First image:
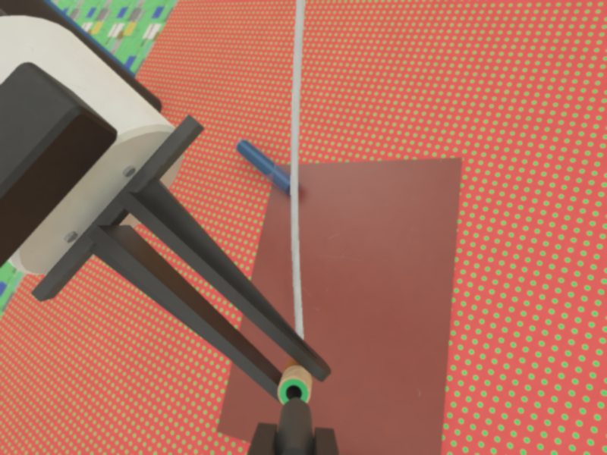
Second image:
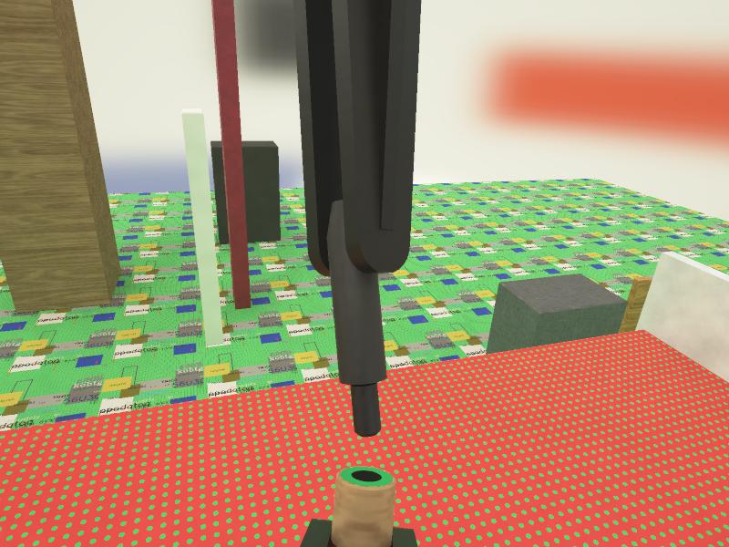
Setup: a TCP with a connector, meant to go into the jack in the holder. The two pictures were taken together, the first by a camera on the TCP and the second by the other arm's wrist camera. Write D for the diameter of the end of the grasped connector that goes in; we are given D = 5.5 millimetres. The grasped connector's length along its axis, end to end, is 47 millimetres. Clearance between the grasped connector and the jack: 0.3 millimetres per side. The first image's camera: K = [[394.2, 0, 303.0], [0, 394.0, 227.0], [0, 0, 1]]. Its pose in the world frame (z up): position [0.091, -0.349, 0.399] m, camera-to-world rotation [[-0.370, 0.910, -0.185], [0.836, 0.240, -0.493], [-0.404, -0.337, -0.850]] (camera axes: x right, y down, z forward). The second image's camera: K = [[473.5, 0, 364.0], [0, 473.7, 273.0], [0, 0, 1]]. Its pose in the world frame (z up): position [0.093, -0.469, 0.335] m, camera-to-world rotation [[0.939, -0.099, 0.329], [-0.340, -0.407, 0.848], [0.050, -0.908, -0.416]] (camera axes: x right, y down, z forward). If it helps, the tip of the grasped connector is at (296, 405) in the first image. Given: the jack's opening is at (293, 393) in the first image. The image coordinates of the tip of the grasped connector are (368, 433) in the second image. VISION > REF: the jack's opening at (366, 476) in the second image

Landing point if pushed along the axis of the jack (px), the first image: (298, 395)
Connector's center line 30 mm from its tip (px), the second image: (354, 285)
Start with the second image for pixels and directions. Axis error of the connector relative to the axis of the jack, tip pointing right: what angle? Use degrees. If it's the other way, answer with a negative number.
10
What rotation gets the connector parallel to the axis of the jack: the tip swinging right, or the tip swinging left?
Left
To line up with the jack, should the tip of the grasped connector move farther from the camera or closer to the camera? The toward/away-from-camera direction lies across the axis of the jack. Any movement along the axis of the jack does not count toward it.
Closer
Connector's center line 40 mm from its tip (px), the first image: (294, 450)
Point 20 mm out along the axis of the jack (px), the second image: (375, 373)
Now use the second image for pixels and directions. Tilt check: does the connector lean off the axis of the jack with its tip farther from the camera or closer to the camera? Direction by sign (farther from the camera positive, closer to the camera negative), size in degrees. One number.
3
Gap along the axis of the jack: 7.7 mm
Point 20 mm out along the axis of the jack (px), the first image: (287, 419)
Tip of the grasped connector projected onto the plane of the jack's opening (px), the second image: (364, 472)
